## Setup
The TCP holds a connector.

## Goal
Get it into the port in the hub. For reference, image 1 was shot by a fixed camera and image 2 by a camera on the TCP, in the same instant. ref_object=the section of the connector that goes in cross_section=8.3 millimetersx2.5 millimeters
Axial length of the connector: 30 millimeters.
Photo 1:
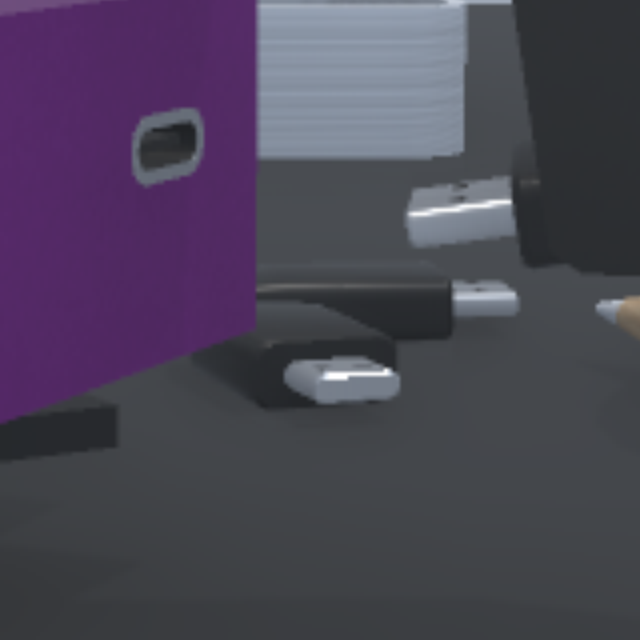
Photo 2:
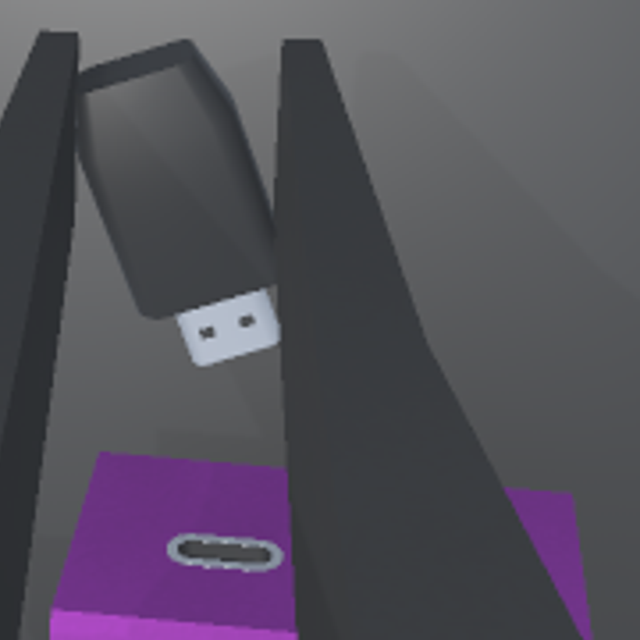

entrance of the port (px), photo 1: [167, 145]
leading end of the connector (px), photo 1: [410, 219]
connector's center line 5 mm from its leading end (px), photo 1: [487, 208]
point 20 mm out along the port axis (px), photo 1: [444, 163]
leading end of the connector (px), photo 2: [238, 349]
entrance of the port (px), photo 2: [224, 552]
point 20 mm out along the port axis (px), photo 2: [235, 345]
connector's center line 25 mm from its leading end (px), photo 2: [150, 111]
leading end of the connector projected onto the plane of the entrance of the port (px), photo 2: [228, 528]
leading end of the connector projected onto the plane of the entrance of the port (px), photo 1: [167, 201]
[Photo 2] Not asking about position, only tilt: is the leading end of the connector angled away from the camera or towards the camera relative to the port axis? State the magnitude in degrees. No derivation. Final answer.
away, 8 degrees
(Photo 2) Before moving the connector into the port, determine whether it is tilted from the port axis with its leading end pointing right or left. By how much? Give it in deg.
right, 20 degrees
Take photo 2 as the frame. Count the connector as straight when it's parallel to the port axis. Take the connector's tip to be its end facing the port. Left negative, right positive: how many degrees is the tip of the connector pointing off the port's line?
20°
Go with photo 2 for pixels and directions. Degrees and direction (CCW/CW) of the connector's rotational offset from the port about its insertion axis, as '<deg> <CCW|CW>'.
6 CCW
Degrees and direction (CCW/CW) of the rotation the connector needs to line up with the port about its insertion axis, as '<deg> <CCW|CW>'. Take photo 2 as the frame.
6 CW
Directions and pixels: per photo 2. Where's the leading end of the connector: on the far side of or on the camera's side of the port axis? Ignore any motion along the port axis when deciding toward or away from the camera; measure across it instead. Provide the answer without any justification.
far side
